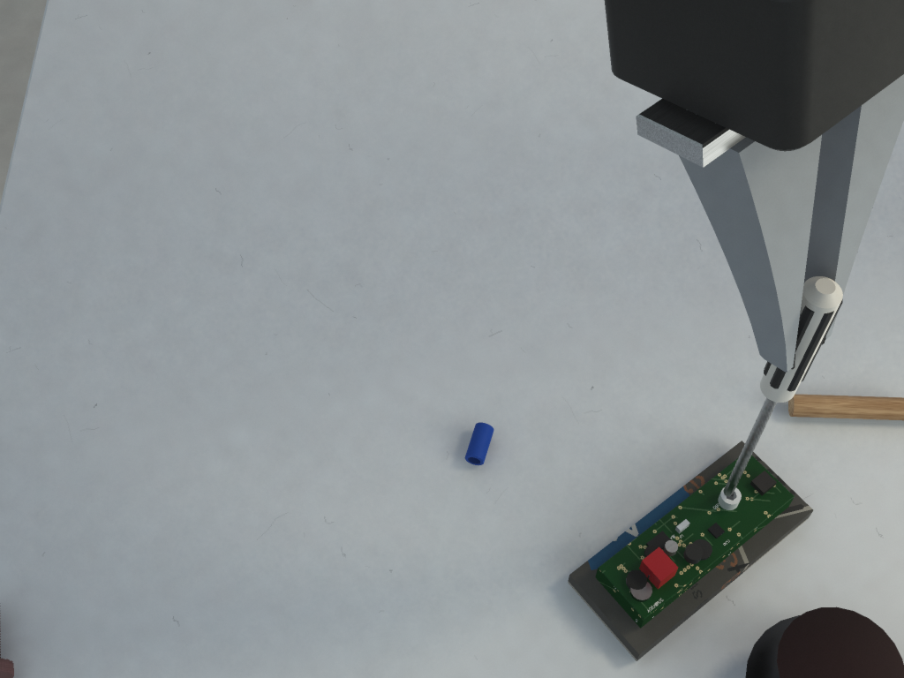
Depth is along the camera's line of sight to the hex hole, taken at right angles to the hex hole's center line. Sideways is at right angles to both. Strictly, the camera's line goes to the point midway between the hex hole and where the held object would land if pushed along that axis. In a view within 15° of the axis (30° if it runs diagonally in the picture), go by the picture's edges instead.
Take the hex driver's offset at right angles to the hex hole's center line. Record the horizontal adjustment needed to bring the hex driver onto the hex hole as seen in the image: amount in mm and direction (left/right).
1.4 mm right
